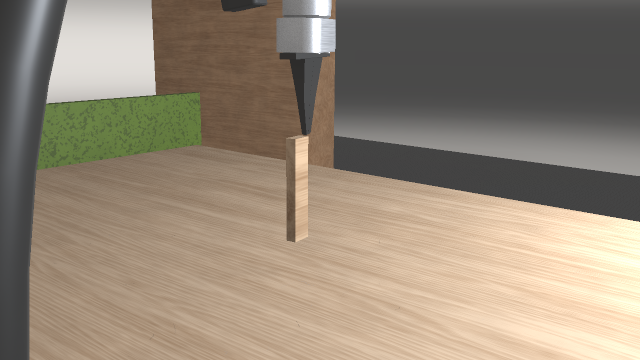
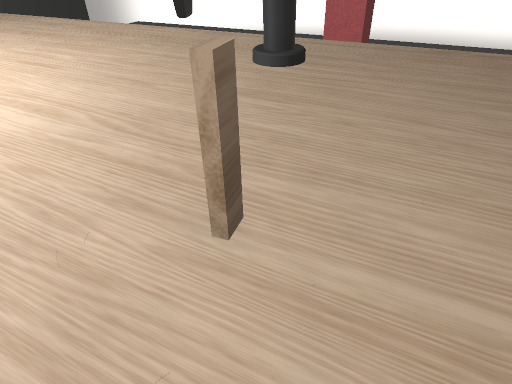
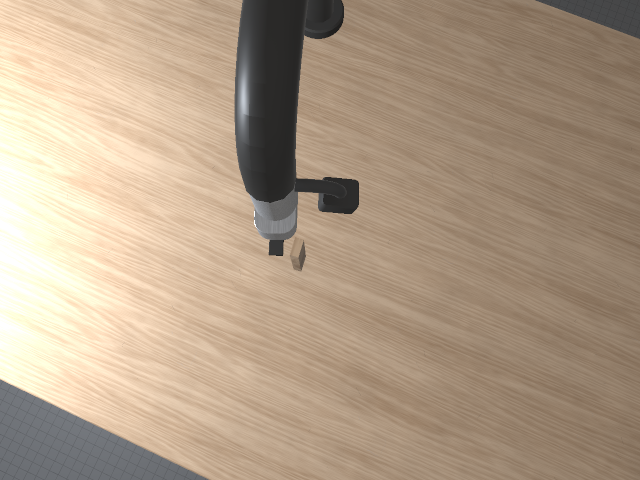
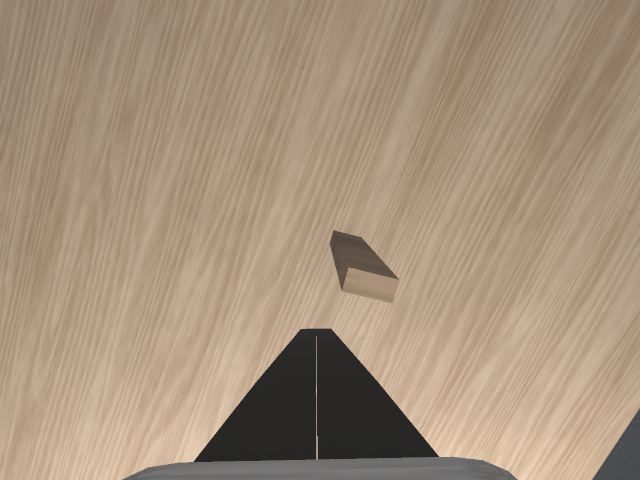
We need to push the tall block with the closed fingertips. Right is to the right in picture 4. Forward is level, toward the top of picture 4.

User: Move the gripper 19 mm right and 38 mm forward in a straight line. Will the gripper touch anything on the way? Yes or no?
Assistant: No
